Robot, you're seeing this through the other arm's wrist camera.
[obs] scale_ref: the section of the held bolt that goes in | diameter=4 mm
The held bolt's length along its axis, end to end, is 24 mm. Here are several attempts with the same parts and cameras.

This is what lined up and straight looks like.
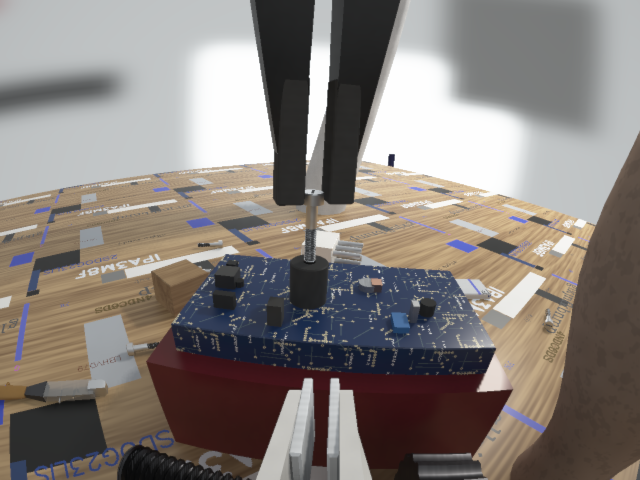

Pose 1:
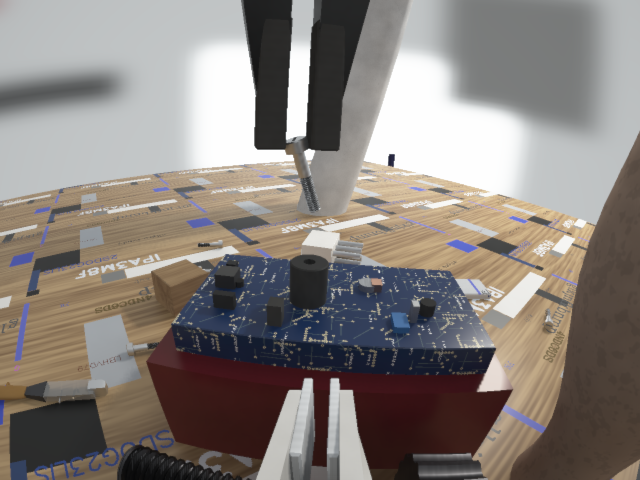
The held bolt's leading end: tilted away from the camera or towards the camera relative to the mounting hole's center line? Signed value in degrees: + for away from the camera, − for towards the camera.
9.2

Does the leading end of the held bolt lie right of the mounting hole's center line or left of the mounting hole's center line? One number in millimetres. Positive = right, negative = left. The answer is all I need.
0.9

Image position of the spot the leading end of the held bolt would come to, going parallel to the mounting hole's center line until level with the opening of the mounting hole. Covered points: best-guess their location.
(312, 263)

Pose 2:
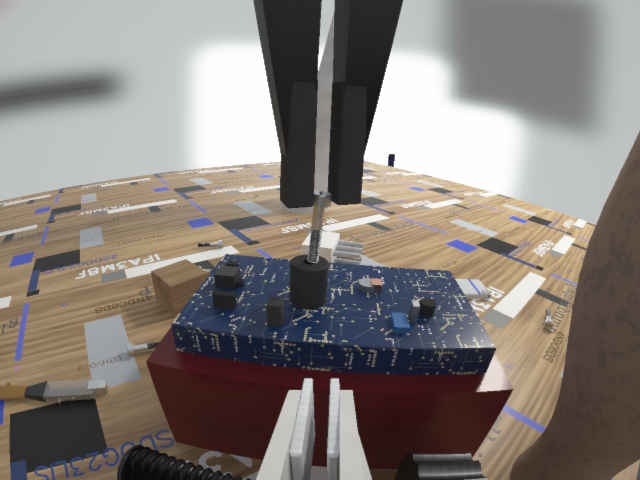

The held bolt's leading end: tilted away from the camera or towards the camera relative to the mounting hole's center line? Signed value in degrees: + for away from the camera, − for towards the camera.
-0.5

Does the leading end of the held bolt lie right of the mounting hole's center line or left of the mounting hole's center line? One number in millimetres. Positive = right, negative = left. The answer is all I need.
1.2

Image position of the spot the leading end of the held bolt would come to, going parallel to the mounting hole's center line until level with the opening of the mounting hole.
(312, 261)

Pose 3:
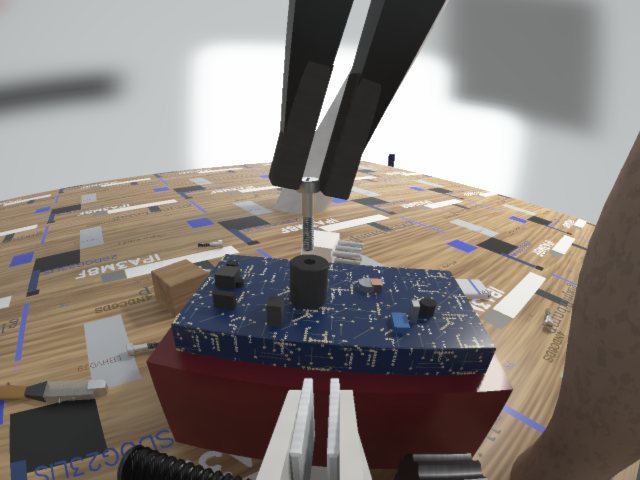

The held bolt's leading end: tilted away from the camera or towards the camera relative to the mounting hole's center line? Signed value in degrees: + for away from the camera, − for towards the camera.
0.6

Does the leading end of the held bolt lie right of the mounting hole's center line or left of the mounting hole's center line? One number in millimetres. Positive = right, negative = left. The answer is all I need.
-0.7

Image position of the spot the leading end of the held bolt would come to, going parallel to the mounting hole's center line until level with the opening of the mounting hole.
(307, 262)

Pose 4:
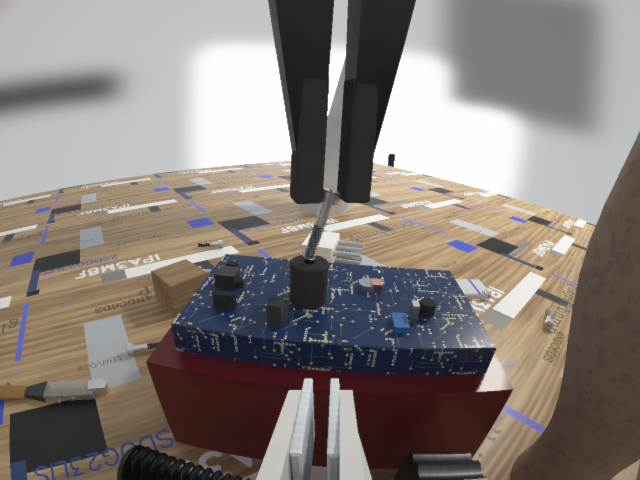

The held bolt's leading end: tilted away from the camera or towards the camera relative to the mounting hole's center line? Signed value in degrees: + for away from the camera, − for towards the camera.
-4.4

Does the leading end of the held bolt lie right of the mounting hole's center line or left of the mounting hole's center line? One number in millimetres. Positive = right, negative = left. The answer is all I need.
-0.3

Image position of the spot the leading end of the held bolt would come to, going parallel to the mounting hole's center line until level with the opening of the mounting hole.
(308, 263)

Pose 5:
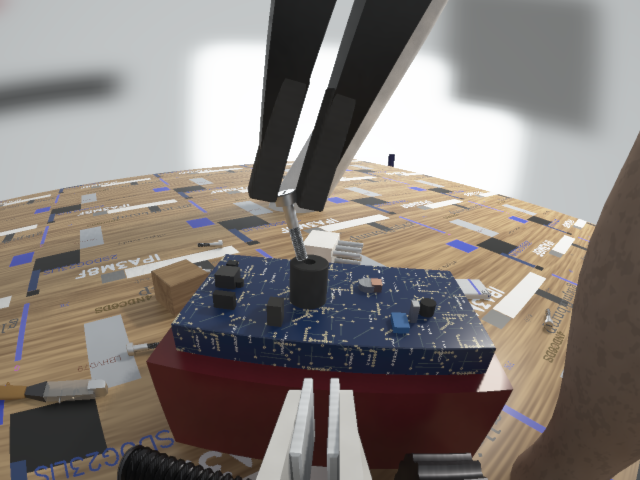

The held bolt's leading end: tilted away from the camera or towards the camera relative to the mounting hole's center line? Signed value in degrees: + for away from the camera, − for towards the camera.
-1.5

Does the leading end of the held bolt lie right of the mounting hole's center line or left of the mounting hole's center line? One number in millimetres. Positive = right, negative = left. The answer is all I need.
-2.5

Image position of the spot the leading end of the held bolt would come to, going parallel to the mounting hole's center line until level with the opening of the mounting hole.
(302, 260)
